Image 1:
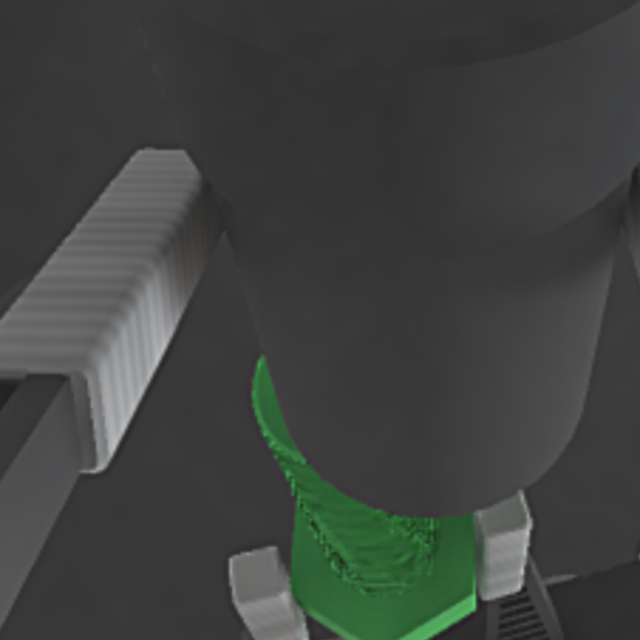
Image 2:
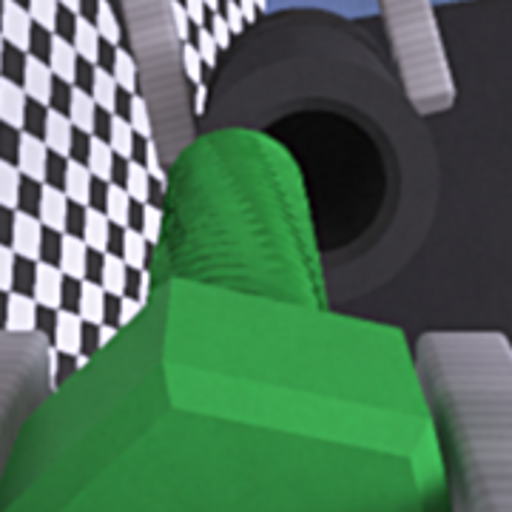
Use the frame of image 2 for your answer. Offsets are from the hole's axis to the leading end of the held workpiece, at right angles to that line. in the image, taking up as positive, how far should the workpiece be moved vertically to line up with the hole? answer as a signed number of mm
+0.9 mm

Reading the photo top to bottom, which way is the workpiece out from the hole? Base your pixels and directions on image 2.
Toward the bottom

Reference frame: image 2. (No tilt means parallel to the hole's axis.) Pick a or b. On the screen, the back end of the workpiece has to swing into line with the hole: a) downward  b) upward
b

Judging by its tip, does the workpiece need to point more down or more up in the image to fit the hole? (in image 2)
down

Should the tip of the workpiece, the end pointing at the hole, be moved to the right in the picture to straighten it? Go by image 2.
Yes

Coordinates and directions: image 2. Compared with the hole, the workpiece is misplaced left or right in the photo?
Left

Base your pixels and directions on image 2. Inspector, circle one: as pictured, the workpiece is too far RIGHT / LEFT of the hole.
Left

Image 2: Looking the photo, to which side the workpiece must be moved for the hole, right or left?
Right
